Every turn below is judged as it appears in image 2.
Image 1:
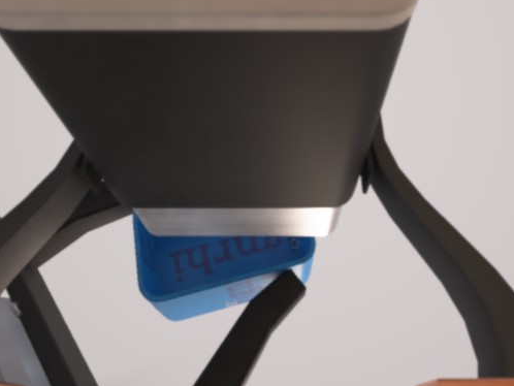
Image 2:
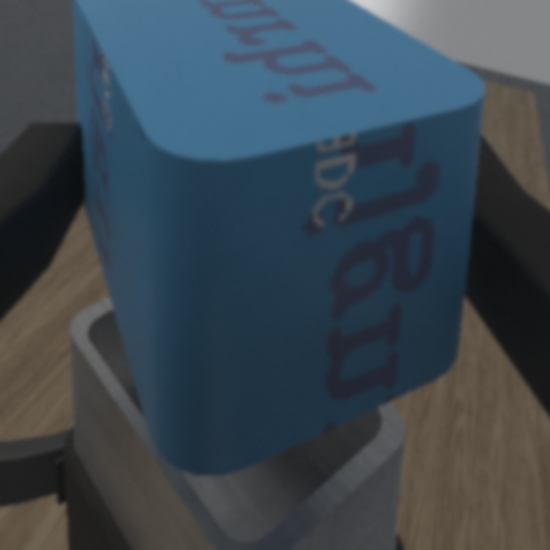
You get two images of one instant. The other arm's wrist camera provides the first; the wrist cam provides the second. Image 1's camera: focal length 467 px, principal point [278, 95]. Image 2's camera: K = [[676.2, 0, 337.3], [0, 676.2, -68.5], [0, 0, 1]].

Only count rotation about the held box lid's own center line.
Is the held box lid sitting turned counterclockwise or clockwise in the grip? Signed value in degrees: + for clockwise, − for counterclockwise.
-25
